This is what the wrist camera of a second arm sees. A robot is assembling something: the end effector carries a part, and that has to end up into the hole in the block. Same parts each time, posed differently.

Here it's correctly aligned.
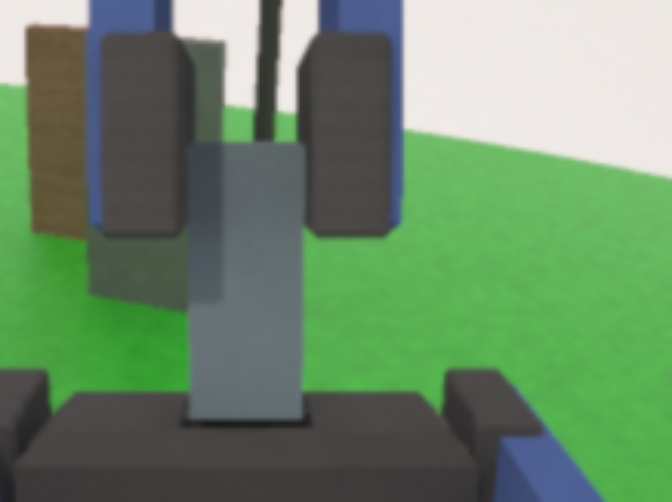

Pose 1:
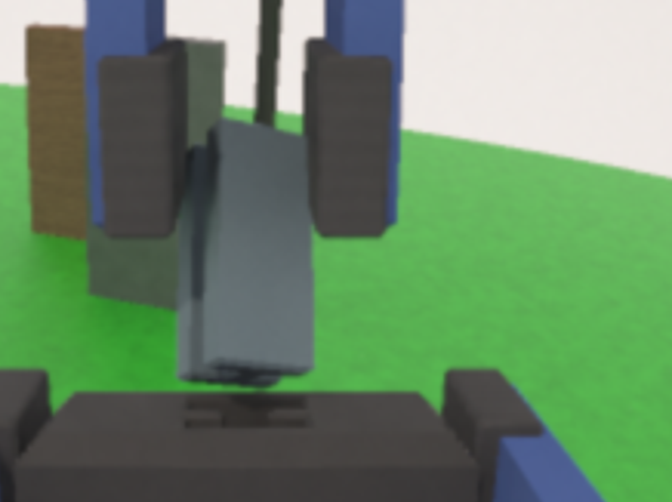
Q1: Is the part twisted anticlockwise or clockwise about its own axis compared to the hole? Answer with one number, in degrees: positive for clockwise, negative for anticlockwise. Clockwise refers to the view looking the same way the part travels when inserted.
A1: -26
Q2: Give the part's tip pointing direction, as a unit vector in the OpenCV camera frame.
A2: [0.00, 0.98, -0.18]
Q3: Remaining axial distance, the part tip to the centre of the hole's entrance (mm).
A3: 3 mm

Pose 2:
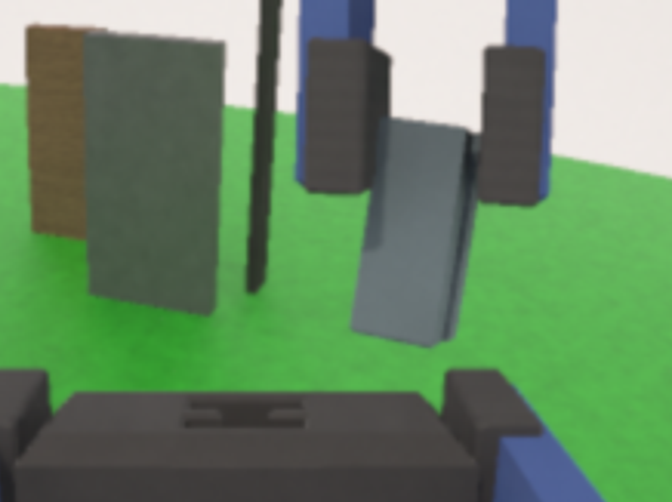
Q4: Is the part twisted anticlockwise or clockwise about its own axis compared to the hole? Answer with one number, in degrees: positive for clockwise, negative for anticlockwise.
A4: 27
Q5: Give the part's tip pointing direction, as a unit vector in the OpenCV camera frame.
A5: [-0.13, 0.96, 0.24]
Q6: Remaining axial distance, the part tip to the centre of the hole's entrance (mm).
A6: 3 mm

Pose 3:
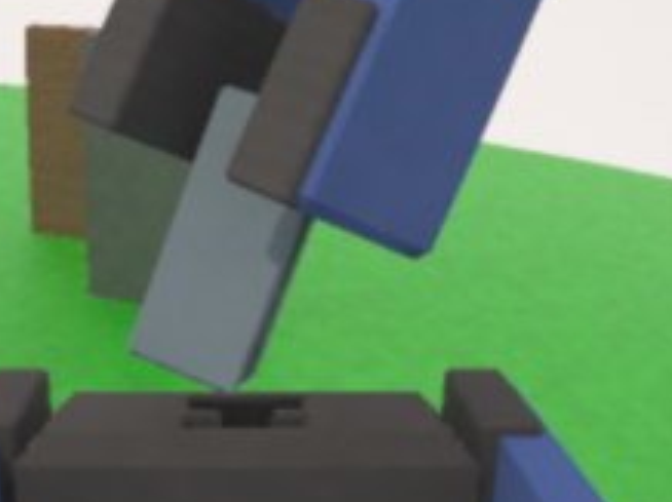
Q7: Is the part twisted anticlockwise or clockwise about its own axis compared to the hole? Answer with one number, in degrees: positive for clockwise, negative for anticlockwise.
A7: 13
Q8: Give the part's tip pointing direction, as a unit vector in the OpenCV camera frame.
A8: [-0.35, 0.91, 0.24]
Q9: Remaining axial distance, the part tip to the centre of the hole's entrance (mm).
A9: 5 mm

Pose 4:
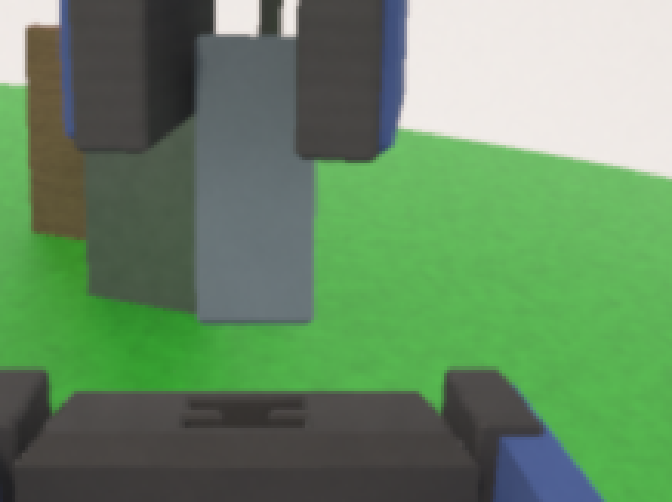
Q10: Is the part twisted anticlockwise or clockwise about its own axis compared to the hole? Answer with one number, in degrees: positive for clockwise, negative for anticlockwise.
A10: 0
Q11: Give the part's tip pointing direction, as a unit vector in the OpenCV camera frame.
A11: [0.00, 0.97, 0.23]
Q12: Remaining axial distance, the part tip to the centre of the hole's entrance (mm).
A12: 10 mm

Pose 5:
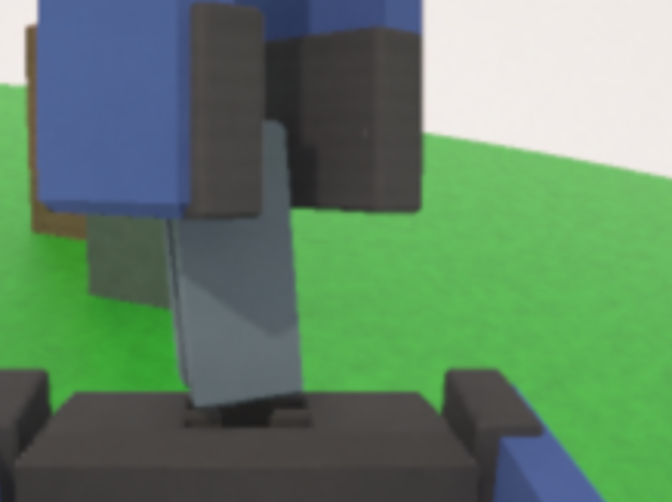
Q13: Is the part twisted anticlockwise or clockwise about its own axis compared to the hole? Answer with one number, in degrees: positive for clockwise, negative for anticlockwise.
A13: -13
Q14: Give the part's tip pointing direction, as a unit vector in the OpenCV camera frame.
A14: [0.08, 0.94, 0.32]
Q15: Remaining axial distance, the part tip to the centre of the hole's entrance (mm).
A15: 2 mm

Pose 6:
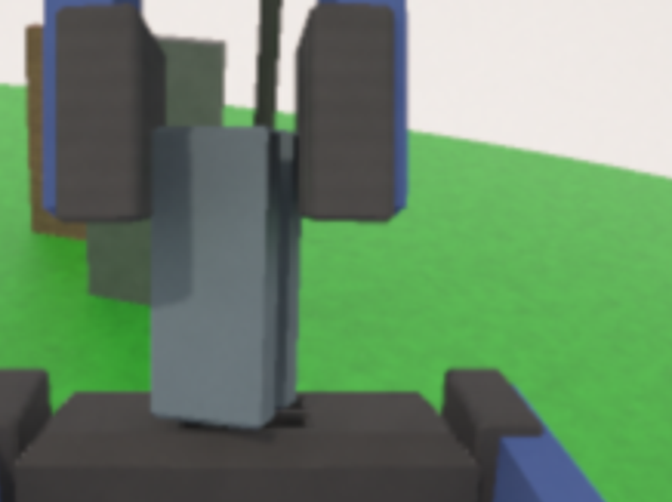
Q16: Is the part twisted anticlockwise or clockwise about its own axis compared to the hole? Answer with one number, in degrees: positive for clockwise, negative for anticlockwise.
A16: 20
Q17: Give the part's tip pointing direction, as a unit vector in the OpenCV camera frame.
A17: [-0.02, 0.97, 0.24]
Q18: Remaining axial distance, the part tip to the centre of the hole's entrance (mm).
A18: 1 mm

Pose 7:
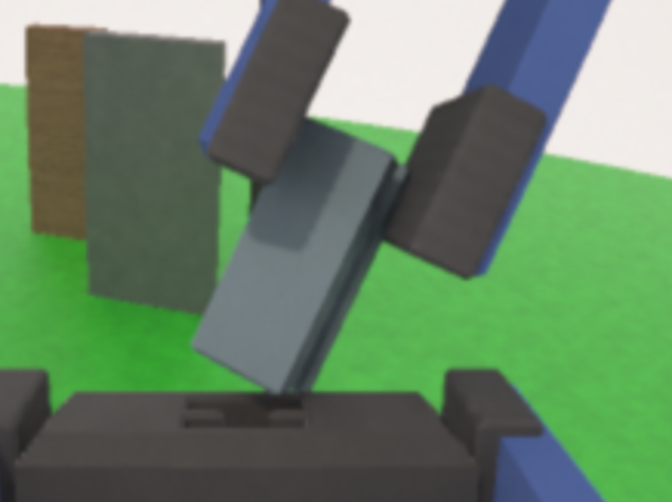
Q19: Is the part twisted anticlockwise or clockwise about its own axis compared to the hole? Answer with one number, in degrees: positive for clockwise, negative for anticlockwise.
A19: 24
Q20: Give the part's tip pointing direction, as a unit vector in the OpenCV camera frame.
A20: [-0.42, 0.89, 0.20]
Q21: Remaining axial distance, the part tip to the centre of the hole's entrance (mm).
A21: 3 mm
